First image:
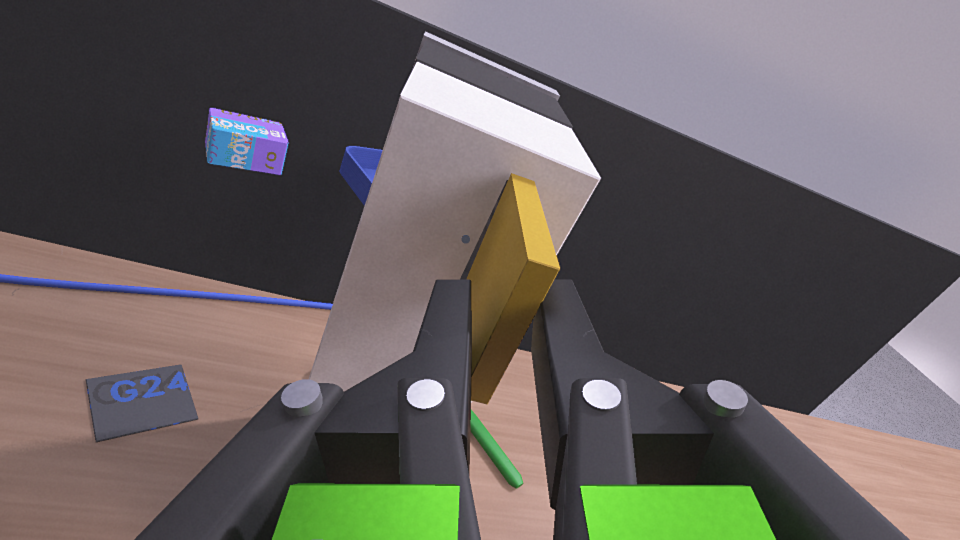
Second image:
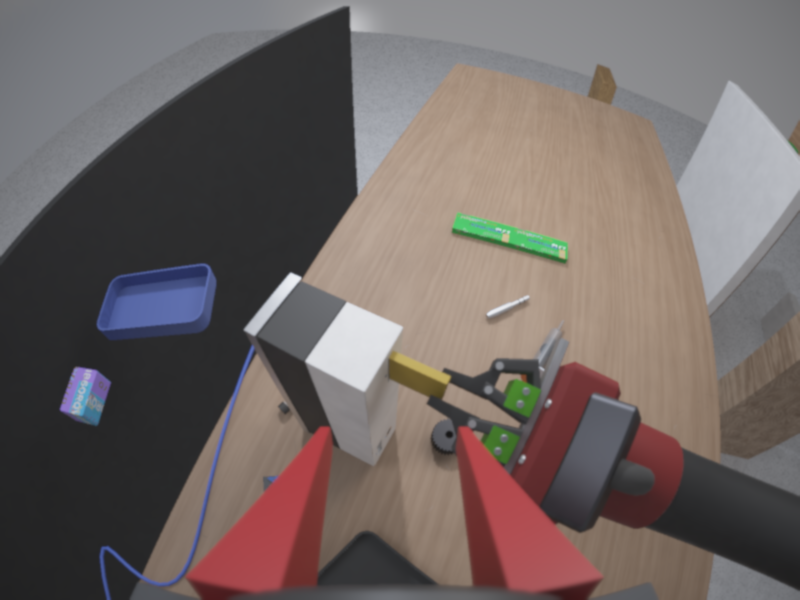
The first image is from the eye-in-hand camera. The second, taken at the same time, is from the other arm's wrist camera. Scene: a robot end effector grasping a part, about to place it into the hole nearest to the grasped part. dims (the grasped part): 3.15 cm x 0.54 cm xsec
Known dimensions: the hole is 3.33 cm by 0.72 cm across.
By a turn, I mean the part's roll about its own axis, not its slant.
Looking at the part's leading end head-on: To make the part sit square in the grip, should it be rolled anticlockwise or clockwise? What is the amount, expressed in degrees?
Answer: clockwise, 20°
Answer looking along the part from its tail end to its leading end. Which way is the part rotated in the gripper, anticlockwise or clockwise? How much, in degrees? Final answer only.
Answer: clockwise, 20°
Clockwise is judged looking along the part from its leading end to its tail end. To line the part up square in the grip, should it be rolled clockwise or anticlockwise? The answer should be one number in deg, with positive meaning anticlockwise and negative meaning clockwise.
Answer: -20
